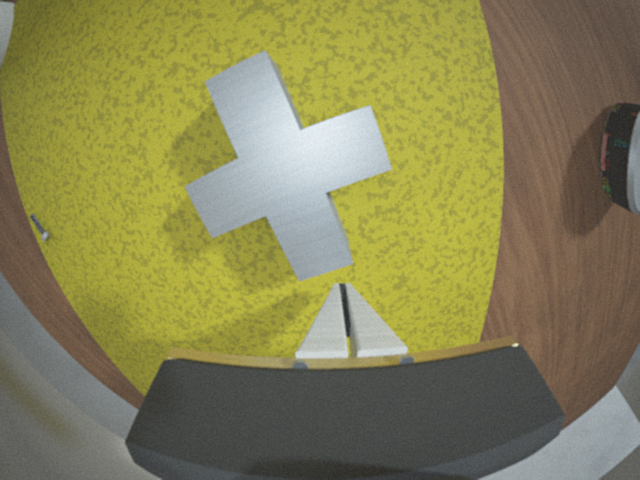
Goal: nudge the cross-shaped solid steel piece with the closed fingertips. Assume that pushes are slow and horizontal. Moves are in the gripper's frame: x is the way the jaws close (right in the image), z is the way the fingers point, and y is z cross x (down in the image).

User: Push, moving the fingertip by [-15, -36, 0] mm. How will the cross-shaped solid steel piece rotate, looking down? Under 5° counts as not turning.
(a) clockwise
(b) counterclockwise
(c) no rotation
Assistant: c

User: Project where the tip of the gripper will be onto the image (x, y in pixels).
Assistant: [308, 222]

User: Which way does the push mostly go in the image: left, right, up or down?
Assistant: up

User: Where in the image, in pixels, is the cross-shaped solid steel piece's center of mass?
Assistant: [286, 168]
